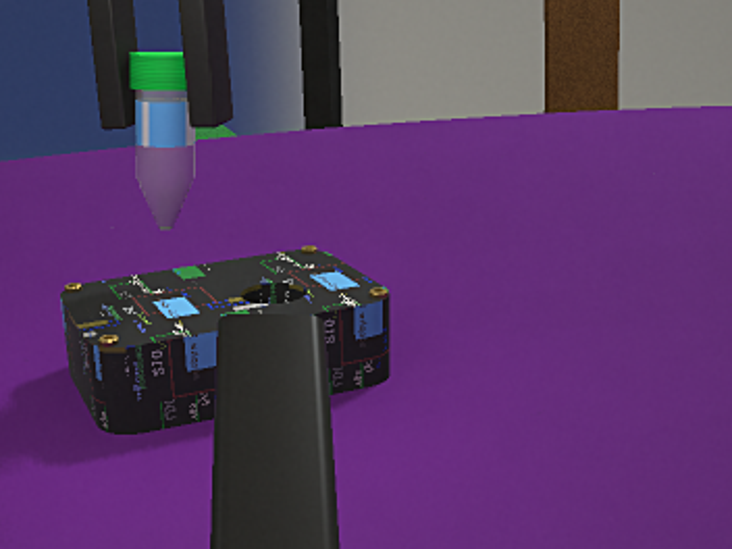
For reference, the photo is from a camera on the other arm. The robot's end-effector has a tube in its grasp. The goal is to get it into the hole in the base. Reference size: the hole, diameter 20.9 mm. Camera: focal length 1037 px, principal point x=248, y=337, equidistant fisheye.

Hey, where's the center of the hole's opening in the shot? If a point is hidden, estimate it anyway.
x=273, y=293
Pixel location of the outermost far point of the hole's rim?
x=271, y=283
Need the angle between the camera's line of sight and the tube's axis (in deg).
78
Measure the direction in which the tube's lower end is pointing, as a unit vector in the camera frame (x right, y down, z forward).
[-0.02, 0.95, 0.31]
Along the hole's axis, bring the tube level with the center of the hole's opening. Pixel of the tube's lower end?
x=169, y=279
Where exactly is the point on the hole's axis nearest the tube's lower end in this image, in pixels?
x=270, y=238
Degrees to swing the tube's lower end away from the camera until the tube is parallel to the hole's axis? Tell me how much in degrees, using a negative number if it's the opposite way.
2
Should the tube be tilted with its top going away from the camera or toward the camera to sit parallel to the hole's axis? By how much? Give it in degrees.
2° toward
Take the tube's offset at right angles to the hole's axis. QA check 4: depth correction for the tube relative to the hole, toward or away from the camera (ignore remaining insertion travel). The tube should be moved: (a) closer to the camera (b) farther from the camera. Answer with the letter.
a
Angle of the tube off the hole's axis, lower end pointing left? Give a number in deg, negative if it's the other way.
4
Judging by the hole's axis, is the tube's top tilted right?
yes
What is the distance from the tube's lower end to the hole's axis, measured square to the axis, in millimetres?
39.6
